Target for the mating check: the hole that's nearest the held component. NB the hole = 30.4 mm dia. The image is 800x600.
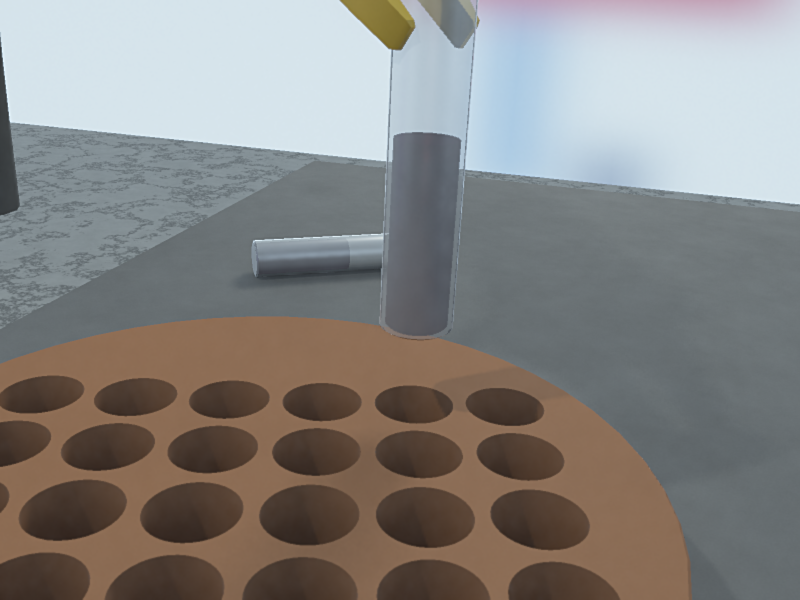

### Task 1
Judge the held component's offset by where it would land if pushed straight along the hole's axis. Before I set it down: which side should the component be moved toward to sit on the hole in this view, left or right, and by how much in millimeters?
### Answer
Right, 1 millimeter
